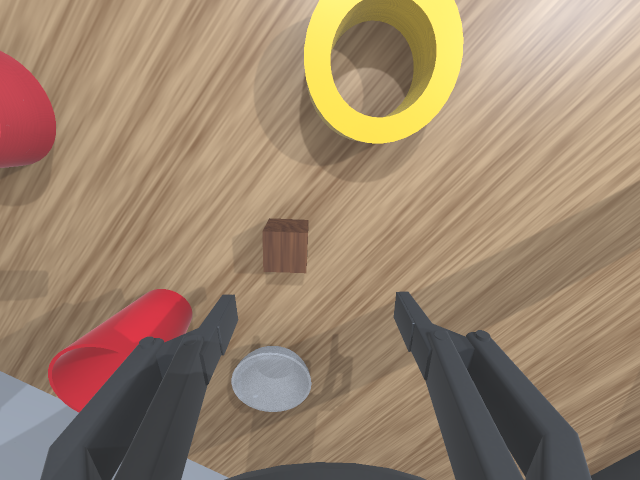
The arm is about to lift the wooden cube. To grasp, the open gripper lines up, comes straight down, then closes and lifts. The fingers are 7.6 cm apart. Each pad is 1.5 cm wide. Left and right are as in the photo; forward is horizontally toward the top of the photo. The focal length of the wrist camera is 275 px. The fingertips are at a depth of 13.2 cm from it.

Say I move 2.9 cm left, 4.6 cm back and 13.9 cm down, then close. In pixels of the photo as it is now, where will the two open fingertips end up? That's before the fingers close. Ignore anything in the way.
(249, 265) and (324, 264)

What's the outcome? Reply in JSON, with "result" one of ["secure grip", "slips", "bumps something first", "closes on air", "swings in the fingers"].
{"result": "secure grip"}

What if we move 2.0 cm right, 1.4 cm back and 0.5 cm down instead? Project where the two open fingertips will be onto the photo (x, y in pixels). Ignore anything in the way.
(281, 325) and (427, 322)

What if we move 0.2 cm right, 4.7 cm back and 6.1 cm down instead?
(268, 312) and (369, 310)
